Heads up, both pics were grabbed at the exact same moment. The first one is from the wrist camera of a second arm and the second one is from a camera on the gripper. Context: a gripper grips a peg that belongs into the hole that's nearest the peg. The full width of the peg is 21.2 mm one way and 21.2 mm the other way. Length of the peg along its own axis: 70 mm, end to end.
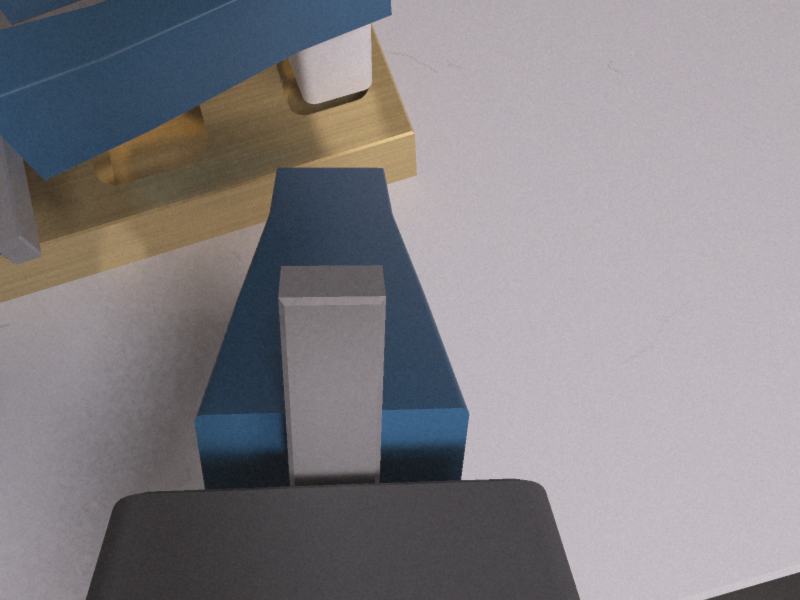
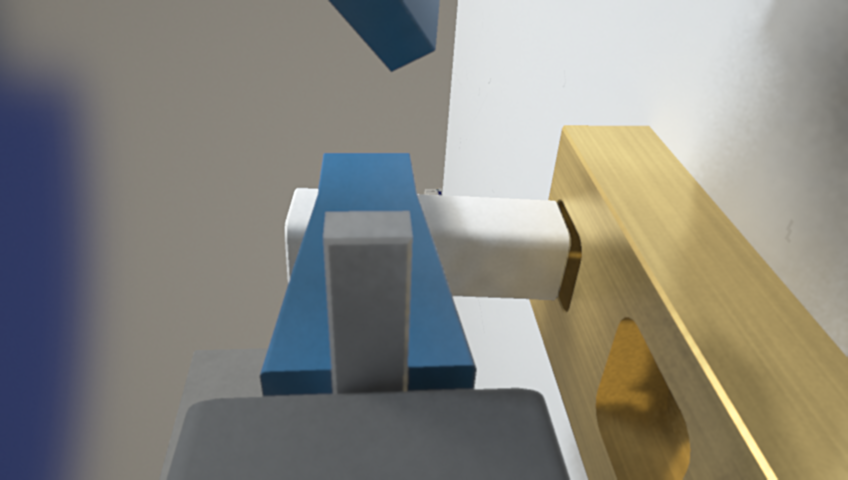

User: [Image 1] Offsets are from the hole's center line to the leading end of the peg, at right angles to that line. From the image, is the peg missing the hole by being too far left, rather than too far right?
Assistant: No

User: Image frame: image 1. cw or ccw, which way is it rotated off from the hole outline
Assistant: ccw

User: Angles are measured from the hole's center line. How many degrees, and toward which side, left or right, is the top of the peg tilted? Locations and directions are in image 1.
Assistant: 3 degrees, right

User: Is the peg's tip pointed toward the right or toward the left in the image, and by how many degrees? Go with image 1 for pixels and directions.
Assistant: Toward the left, 3°

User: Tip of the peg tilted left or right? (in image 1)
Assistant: Left
